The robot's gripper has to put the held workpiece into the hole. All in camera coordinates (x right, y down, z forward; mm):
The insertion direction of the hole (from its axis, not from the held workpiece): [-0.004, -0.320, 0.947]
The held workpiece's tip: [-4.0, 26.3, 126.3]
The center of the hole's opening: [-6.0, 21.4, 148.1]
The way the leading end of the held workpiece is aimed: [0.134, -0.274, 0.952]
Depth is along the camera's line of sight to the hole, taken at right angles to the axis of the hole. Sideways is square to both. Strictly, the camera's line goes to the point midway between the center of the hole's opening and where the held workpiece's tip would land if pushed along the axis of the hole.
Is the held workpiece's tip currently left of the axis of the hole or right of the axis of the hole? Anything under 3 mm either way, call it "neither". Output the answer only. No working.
neither
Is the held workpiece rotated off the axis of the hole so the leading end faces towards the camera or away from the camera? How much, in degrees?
2° away
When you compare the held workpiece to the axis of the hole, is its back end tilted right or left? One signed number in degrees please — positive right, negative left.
-8
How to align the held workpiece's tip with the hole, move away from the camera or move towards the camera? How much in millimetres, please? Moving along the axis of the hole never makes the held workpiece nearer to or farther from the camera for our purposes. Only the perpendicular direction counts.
2.4 mm away
